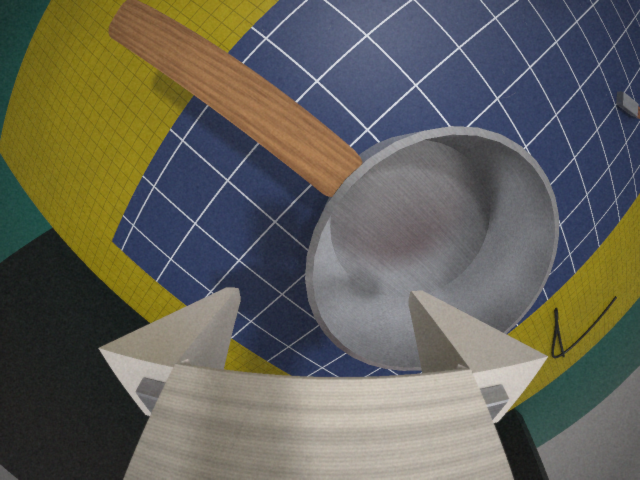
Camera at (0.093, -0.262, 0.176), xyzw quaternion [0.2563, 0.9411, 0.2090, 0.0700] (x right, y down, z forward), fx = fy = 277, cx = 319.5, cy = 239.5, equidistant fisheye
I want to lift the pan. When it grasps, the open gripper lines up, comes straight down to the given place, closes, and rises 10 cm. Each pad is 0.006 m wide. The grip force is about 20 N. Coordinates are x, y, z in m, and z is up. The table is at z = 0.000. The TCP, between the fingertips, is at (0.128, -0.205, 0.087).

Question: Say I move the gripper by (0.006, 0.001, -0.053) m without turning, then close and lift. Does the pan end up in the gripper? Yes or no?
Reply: Yes

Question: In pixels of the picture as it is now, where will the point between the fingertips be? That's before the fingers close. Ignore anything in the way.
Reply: (317, 246)

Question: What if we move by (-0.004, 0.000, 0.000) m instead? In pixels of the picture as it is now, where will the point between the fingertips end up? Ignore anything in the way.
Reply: (334, 292)

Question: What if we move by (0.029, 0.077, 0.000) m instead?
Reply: (347, 402)
